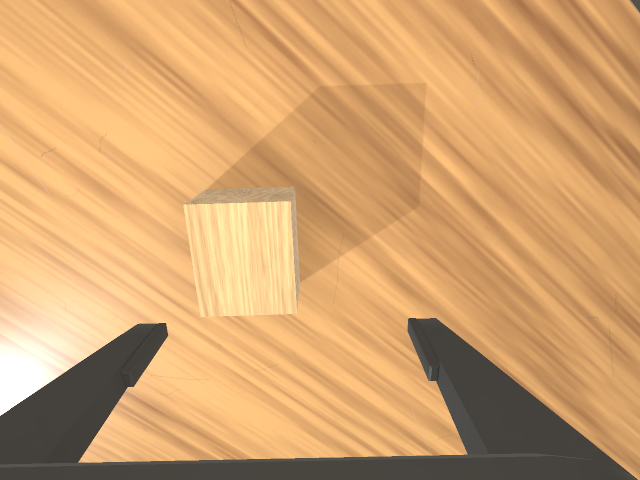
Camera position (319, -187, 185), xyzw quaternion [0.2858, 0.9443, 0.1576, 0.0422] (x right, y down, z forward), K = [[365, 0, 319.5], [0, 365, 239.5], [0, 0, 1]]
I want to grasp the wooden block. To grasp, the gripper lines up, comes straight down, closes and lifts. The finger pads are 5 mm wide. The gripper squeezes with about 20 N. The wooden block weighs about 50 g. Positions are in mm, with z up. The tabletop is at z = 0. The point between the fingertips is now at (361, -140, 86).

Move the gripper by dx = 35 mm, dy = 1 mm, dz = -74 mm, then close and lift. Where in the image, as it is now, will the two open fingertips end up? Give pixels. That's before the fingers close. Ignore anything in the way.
(172, 285) and (315, 282)

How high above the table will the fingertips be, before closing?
12 mm

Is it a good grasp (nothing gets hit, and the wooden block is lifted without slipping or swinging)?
Yes

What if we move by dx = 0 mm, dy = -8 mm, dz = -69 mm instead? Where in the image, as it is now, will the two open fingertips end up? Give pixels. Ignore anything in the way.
(211, 238) and (365, 235)

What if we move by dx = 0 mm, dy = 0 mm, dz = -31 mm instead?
(197, 285) and (388, 282)

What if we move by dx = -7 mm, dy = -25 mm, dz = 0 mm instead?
(128, 254) and (386, 249)

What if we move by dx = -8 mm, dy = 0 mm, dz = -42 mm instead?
(220, 264) and (400, 261)

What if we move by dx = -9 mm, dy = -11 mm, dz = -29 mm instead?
(196, 252) and (395, 248)

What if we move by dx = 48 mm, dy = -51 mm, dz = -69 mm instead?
(76, 219) and (233, 217)
